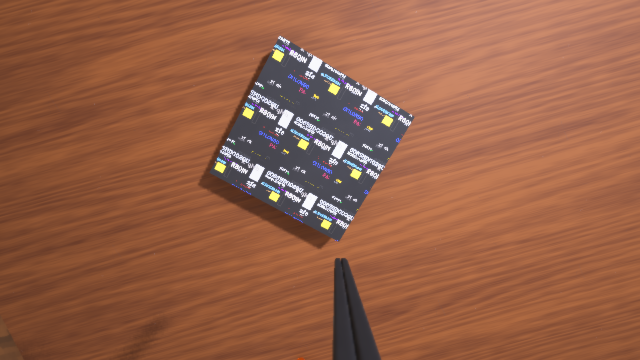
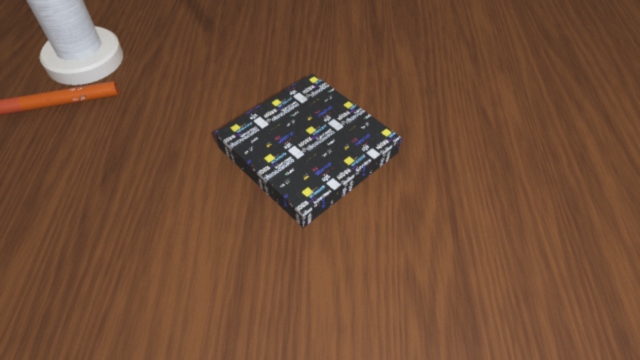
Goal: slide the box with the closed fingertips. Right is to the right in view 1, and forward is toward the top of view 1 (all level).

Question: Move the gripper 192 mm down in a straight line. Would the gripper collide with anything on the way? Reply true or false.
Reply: true
